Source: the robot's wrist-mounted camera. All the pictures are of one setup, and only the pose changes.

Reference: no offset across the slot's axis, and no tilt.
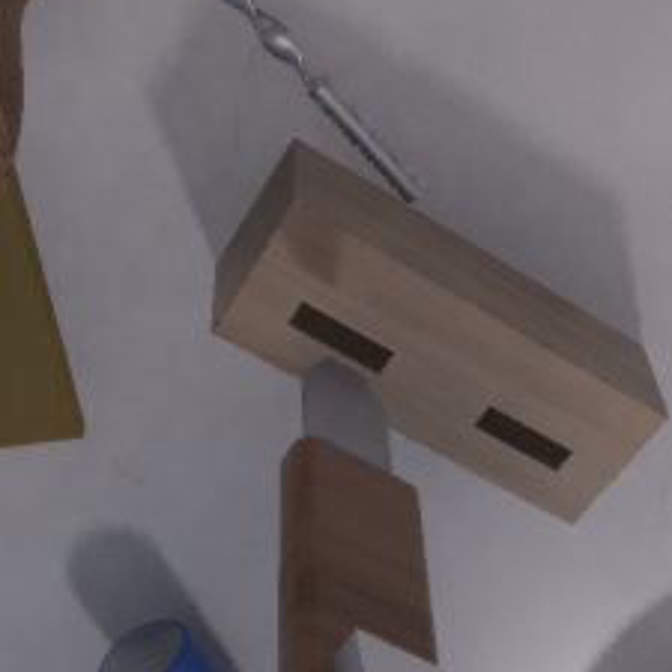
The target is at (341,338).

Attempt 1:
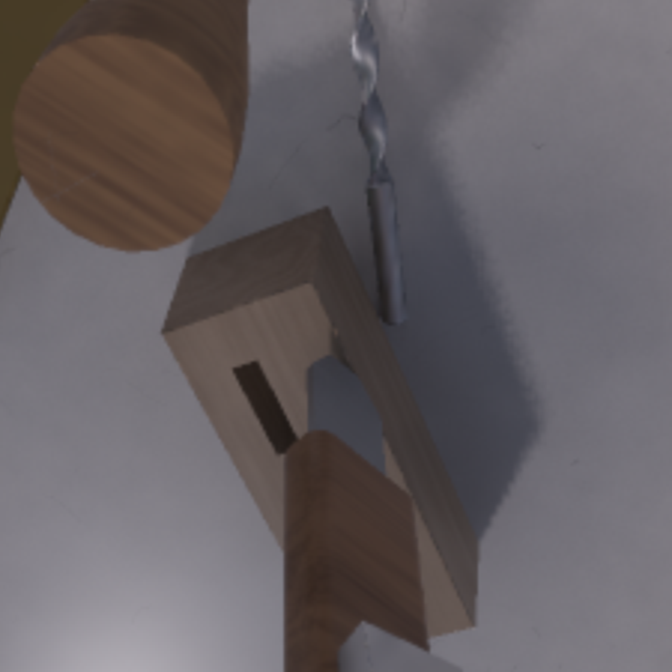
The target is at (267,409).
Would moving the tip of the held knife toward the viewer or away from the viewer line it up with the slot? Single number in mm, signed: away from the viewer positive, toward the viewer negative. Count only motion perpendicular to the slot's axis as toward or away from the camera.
10.7
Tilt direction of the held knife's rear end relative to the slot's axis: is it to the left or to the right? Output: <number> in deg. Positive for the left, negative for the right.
-6
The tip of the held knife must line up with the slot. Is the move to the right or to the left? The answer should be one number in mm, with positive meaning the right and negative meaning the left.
-10.3
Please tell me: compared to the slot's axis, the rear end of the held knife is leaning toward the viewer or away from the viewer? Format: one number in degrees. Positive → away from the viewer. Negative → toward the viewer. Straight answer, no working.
-4
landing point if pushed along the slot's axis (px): (343,365)
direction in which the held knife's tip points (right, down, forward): [0.00, -0.66, 0.75]

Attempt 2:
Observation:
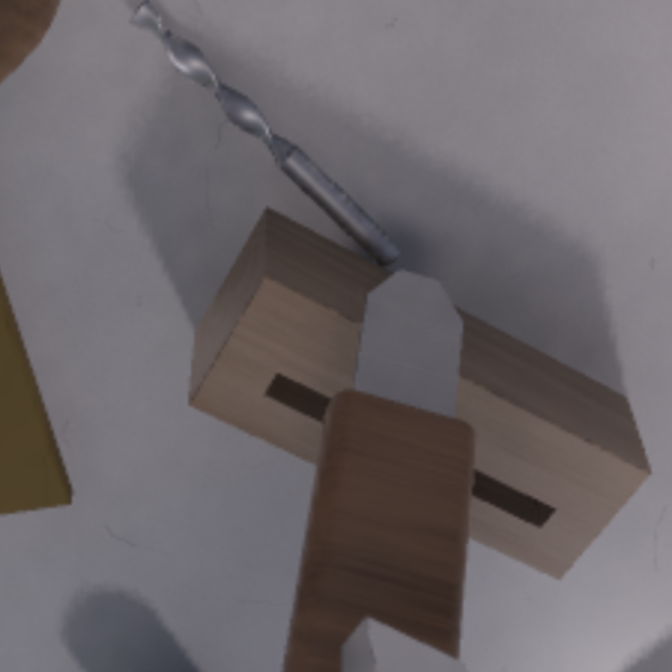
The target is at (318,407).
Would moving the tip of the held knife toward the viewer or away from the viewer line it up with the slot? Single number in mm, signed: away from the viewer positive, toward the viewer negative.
22.8
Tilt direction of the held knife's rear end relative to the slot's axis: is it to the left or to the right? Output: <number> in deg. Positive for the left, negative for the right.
9
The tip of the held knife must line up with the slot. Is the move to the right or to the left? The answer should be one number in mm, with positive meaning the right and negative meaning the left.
-16.8
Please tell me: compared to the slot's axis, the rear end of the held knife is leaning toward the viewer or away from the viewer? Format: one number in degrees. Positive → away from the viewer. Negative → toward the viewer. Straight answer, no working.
11
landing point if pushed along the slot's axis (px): (416,264)
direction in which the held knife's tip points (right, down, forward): [0.13, -0.79, 0.60]

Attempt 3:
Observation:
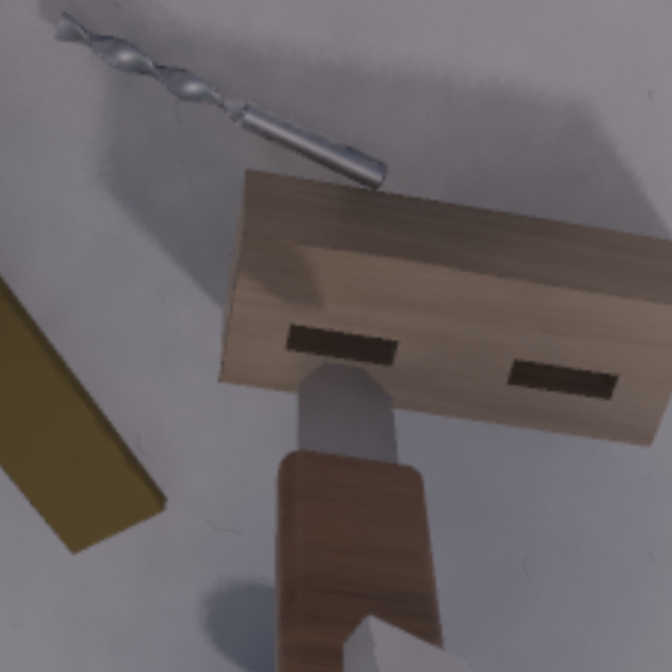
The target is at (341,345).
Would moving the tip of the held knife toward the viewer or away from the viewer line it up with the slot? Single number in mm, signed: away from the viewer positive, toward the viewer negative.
0.1
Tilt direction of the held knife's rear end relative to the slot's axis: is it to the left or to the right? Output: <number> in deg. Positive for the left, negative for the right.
0
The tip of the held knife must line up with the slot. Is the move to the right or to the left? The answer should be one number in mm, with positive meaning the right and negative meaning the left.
0.0
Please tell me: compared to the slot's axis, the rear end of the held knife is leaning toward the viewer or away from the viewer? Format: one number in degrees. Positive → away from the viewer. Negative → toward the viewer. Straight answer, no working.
0
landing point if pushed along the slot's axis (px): (341,344)
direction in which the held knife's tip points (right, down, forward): [0.00, -0.66, 0.75]
